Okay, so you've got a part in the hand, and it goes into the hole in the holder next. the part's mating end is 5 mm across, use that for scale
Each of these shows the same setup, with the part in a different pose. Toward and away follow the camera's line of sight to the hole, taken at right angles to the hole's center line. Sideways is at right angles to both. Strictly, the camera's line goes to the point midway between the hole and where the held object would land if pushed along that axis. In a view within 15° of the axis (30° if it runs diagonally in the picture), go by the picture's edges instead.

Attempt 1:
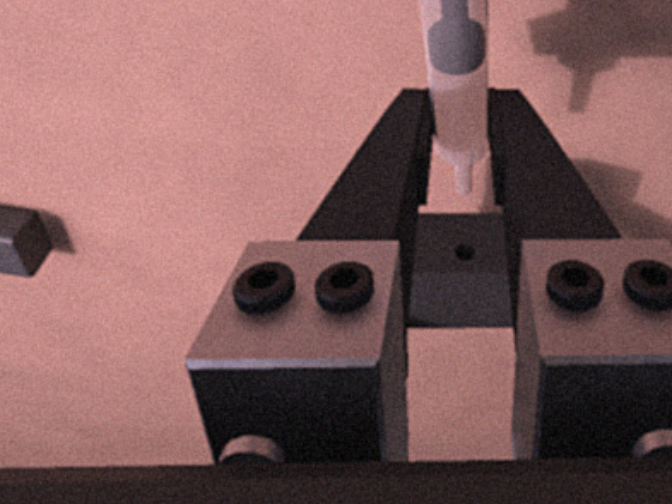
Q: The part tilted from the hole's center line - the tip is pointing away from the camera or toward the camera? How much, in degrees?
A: away, 2°
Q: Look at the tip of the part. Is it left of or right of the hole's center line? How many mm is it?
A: left, 0.3 mm
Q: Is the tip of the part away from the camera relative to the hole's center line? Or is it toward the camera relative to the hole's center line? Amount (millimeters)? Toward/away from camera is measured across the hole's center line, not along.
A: away, 4.3 mm
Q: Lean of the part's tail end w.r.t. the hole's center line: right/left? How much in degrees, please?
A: left, 2°
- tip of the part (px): [464, 189]
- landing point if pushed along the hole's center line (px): [464, 239]

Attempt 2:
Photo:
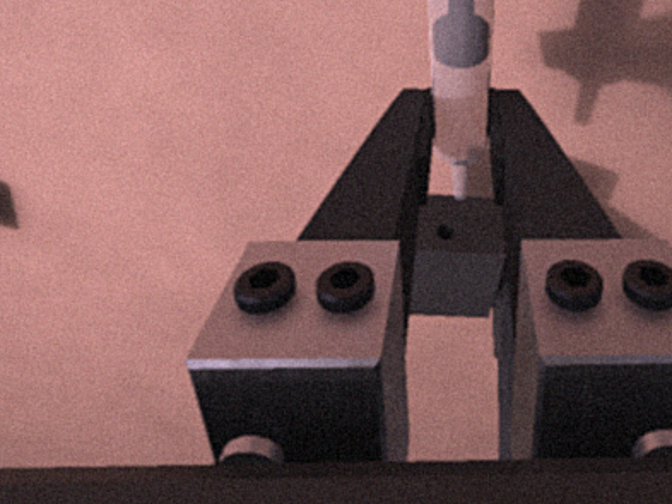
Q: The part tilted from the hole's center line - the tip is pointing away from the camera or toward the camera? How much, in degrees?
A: away, 3°
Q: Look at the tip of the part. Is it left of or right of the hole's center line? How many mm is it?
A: right, 2.3 mm
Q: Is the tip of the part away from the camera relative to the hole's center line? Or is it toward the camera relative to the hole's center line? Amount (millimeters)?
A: toward, 1.5 mm
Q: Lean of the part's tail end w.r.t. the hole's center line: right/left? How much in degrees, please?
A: left, 6°
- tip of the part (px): [460, 193]
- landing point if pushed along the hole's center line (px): [453, 237]

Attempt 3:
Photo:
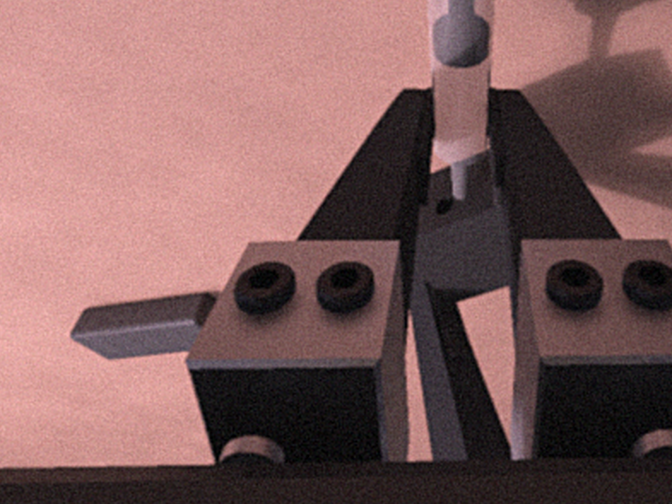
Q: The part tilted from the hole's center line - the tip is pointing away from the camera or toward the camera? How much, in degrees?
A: away, 20°
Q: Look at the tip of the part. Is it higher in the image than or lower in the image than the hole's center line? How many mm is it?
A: higher, 5.4 mm
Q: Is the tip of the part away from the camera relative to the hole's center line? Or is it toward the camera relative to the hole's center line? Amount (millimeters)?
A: toward, 3.4 mm
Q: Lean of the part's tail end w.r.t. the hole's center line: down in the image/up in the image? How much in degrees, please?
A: up, 25°
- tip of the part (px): [460, 193]
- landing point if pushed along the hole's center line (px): [463, 196]

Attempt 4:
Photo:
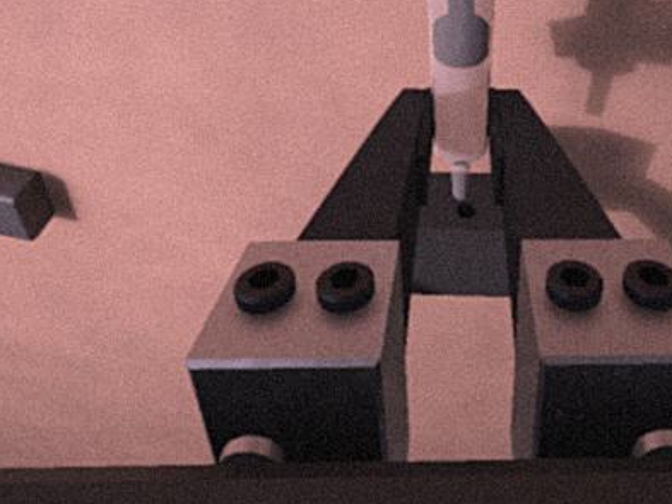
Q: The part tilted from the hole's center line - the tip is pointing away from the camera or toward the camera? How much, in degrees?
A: 0°
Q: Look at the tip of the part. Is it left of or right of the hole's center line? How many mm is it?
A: left, 1.7 mm
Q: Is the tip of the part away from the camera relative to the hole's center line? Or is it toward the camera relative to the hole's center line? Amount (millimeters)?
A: toward, 2.3 mm
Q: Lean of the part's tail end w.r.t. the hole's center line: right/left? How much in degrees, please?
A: 0°
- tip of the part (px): [460, 193]
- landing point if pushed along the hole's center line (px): [460, 216]

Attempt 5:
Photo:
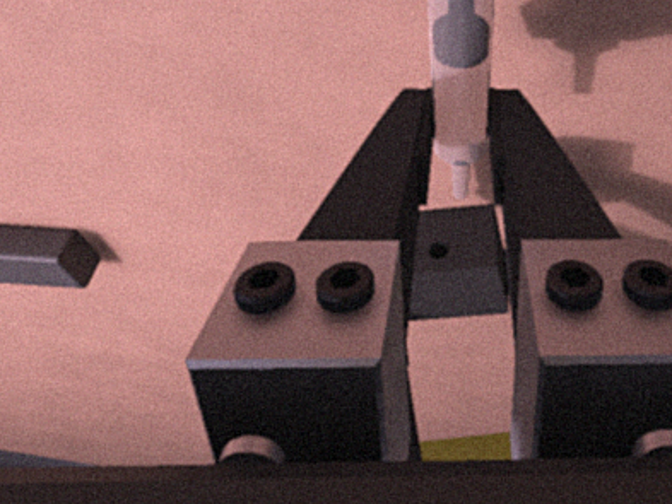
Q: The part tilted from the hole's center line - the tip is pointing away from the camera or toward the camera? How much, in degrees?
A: toward, 3°
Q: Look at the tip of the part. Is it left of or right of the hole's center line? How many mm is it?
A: right, 11.3 mm
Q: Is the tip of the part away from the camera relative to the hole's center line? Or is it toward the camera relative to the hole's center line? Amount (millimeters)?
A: away, 0.9 mm
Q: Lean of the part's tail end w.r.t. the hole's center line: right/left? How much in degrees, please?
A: right, 11°
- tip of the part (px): [460, 193]
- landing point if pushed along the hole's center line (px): [472, 233]

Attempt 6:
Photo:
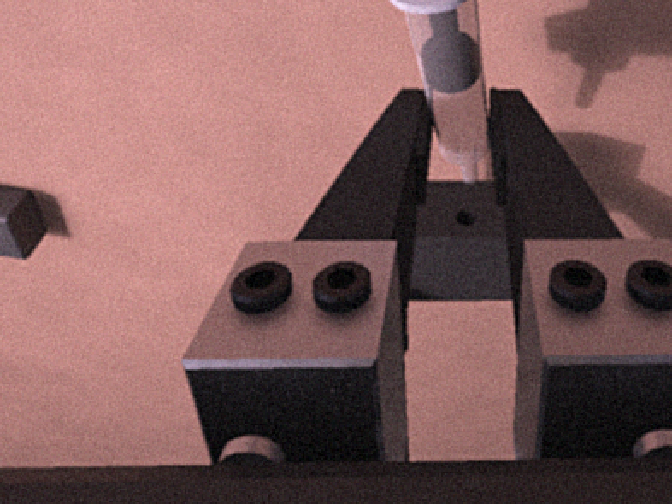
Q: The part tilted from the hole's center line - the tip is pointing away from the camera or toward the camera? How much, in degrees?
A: away, 13°
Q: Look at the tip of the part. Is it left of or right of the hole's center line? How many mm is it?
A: right, 1.2 mm
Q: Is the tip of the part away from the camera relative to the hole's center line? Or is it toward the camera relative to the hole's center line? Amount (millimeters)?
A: away, 2.8 mm
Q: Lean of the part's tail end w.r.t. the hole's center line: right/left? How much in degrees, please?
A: left, 5°
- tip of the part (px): [470, 177]
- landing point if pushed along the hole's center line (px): [470, 209]

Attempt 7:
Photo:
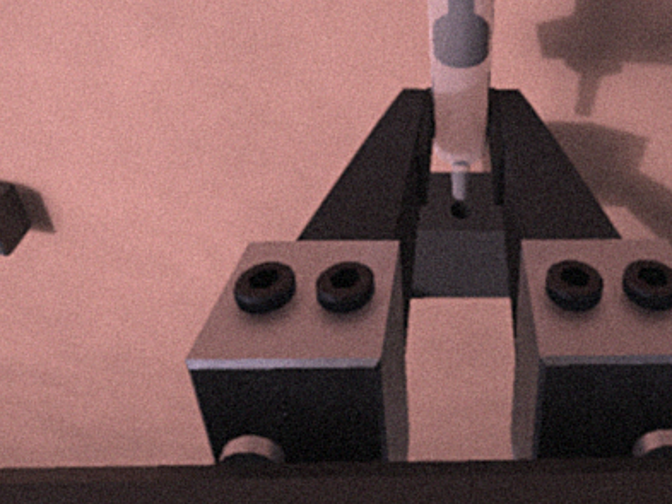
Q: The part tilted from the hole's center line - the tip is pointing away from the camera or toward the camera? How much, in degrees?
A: 0°
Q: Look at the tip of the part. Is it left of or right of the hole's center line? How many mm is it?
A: 0.0 mm
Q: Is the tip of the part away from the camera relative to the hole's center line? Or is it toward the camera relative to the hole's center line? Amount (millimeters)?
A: 0.0 mm
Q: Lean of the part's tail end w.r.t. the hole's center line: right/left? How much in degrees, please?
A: 0°
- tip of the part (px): [460, 193]
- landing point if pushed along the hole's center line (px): [460, 209]

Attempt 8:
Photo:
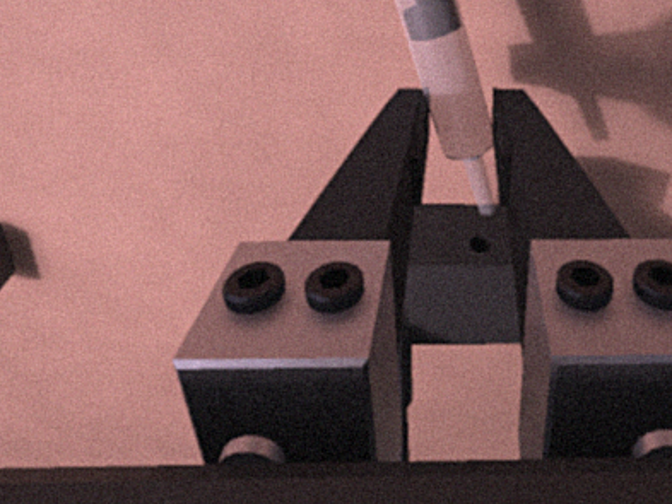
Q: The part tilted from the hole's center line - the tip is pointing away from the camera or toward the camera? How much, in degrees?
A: toward, 13°
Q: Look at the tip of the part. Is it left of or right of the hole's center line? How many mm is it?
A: right, 1.3 mm
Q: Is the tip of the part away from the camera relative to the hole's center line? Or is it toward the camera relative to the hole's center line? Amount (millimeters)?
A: away, 2.5 mm
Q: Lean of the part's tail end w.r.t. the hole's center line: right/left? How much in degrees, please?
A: left, 16°
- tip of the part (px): [487, 210]
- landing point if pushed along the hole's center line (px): [486, 236]
